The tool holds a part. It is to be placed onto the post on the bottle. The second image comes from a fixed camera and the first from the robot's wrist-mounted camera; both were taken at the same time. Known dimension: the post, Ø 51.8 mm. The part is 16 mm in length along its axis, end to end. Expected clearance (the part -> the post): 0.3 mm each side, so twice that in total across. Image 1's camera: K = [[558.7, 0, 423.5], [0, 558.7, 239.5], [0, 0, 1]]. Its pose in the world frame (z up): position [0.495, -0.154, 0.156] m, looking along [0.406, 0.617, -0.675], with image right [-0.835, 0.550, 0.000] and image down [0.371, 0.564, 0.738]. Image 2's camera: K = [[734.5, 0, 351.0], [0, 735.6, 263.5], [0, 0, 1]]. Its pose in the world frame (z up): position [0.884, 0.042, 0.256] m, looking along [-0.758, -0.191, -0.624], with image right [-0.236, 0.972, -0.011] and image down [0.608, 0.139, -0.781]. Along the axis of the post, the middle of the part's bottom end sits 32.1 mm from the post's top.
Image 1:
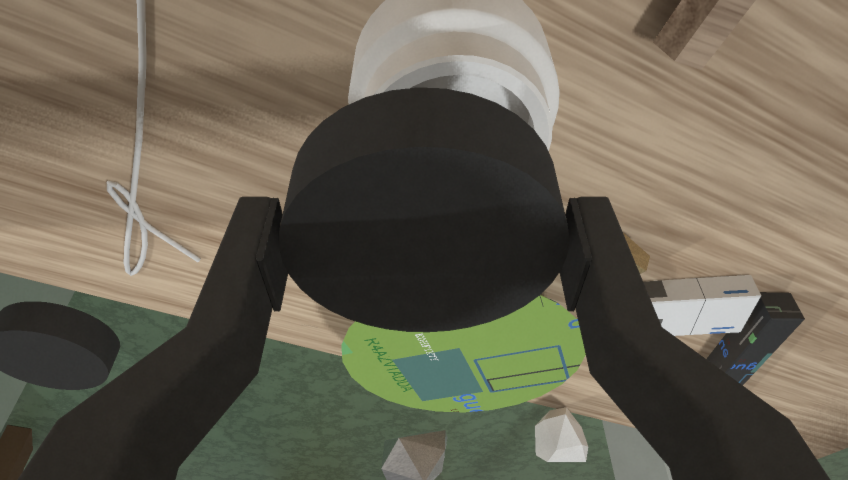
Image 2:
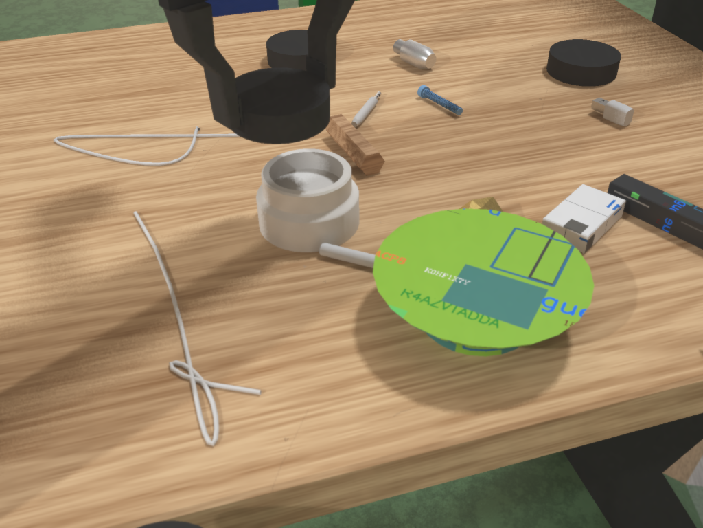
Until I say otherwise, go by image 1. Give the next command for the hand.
Move the part 8 mm to the right and 11 mm further from the camera. Then push it straight on.
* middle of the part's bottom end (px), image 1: (423, 198)
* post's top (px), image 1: (455, 145)
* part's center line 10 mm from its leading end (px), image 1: (423, 233)
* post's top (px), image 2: (306, 170)
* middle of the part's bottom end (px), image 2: (278, 118)
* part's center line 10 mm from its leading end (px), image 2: (278, 101)
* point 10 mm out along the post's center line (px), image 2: (305, 155)
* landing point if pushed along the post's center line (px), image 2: (282, 168)
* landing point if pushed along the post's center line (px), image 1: (423, 111)

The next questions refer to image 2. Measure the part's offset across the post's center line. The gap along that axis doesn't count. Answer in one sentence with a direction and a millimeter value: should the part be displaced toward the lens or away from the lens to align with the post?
It should be displaced 3 mm toward the lens.

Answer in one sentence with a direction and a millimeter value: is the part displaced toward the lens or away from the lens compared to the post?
It is displaced 3 mm away from the lens.
